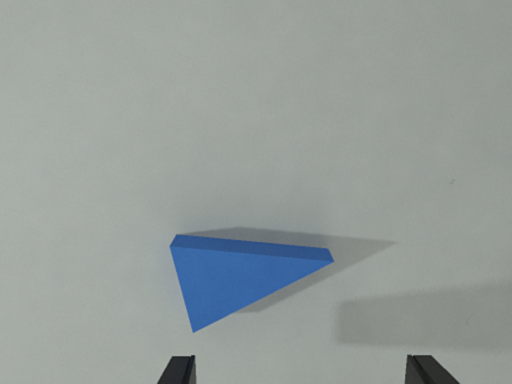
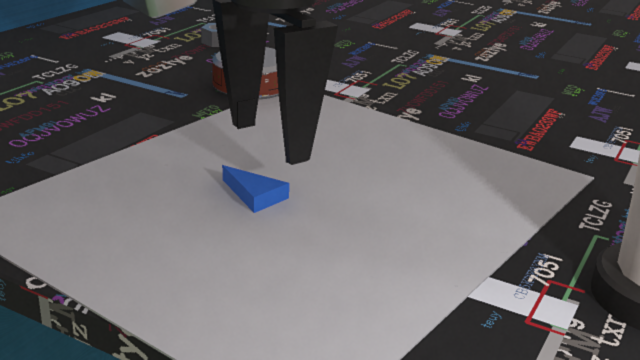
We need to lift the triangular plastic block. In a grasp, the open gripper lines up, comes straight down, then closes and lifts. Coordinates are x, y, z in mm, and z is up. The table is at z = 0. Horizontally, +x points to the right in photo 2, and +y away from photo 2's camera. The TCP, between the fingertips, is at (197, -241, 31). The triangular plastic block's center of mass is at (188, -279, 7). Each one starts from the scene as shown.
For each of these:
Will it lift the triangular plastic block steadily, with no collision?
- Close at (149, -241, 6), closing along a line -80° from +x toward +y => No.
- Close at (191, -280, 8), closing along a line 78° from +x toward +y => Yes.
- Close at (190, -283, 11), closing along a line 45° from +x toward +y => Yes.
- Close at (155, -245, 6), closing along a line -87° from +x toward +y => No.
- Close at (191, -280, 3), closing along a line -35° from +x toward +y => No.
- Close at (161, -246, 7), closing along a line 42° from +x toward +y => Yes.
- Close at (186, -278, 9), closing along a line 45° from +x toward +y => Yes.
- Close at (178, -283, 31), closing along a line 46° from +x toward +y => No.
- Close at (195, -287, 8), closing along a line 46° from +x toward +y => Yes.
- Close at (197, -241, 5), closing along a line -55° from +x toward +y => No.
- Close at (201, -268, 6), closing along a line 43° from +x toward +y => Yes.
